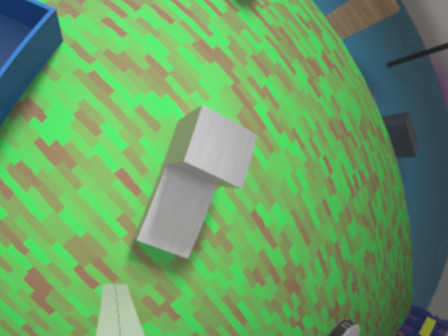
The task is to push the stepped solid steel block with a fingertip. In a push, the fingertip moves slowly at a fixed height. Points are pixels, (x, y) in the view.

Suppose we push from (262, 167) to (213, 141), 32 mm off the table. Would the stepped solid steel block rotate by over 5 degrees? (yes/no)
yes
